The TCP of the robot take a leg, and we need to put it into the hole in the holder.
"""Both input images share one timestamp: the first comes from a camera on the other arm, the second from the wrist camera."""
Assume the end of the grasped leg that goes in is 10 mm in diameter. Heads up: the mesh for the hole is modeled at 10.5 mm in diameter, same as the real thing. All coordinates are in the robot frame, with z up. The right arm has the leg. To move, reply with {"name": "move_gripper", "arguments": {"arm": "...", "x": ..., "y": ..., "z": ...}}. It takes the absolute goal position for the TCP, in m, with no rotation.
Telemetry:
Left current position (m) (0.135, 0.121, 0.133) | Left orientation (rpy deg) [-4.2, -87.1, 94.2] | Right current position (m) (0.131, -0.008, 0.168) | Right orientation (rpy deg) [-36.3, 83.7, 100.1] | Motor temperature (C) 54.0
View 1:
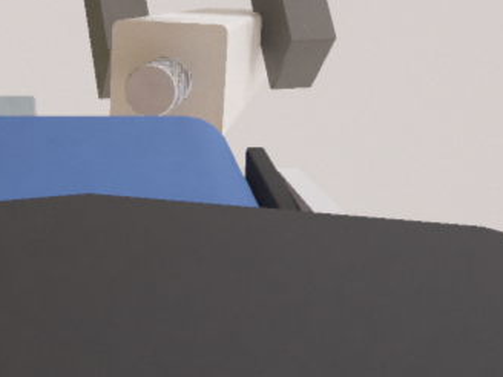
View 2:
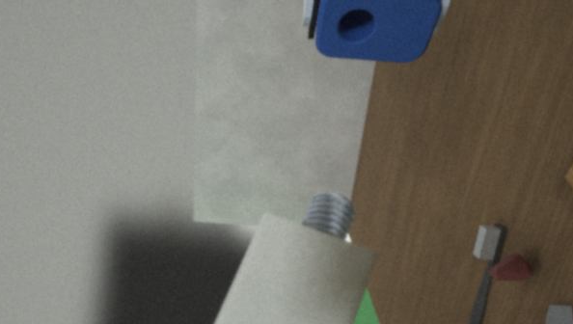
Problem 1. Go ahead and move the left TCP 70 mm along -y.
{"name": "move_gripper", "arguments": {"arm": "left", "x": 0.135, "y": 0.051, "z": 0.133}}
